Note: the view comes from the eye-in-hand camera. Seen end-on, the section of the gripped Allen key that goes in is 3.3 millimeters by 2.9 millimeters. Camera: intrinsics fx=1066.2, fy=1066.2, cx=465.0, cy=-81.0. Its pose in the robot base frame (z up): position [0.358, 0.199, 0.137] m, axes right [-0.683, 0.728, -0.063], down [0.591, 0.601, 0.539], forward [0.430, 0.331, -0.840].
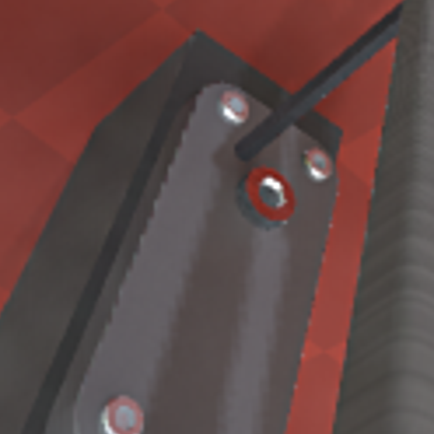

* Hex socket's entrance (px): (271, 193)
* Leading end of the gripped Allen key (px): (242, 152)
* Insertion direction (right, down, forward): [-0.68, 0.59, 0.43]
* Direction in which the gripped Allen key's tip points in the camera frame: [-0.68, 0.60, 0.42]
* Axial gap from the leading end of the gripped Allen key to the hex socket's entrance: 7.2 mm
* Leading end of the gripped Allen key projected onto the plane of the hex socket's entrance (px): (211, 178)
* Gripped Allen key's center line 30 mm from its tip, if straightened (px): (386, 32)
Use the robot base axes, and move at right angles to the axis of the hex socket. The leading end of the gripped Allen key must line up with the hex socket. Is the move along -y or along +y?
+y
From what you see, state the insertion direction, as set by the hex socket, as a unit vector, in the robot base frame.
[1.00, 0.00, 0.00]
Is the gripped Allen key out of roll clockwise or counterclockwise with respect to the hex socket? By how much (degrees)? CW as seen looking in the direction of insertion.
Unclear from this view: somewhere between 14° clockwise and 36° counterclockwise. I'd look again from closer, or from another side.
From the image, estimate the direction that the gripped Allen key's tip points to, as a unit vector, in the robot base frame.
[1.00, 0.00, 0.02]
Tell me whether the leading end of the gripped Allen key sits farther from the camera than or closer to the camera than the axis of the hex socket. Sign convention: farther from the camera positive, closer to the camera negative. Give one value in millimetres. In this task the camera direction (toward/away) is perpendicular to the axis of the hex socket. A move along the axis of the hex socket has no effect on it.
-7.4
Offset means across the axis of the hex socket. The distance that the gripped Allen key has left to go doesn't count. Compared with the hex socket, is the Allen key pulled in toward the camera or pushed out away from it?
Pulled in
